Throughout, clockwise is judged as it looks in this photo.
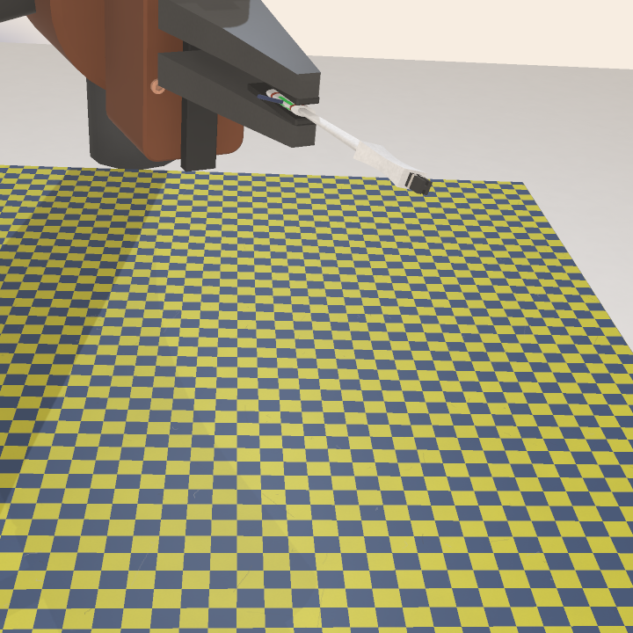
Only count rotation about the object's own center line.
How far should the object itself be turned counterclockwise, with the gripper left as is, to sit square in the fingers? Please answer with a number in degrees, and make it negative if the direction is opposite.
18
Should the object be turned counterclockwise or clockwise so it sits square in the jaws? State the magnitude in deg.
Counterclockwise, 18°
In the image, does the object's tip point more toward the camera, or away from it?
Toward
